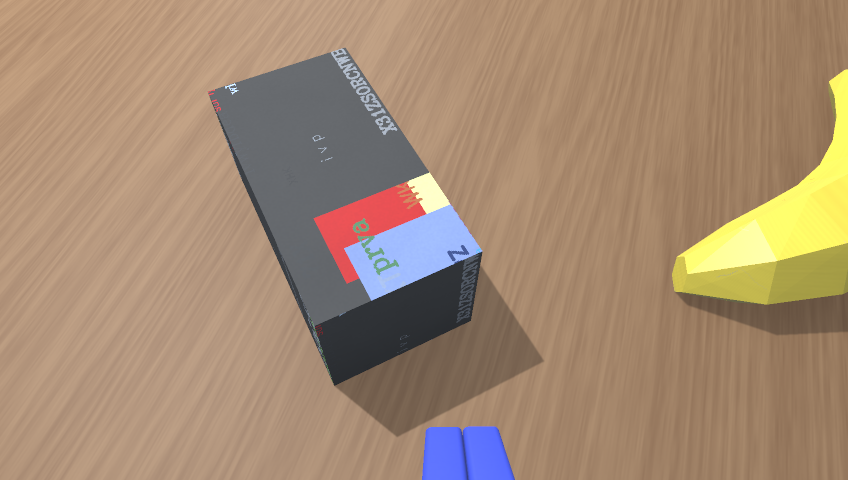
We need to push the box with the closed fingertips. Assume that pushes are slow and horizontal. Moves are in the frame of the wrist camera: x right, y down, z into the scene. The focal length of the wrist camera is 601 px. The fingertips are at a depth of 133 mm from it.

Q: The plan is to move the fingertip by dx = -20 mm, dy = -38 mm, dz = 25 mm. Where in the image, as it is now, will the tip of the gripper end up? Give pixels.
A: (379, 282)

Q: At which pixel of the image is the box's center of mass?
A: (340, 207)

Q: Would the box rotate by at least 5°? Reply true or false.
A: false

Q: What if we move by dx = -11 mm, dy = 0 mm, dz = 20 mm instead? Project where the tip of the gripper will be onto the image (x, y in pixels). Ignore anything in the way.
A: (414, 433)

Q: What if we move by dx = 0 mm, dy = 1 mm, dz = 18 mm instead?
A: (457, 438)

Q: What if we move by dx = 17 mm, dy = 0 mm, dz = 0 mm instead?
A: (540, 462)

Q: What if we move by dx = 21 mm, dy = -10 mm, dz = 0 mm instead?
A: (557, 415)
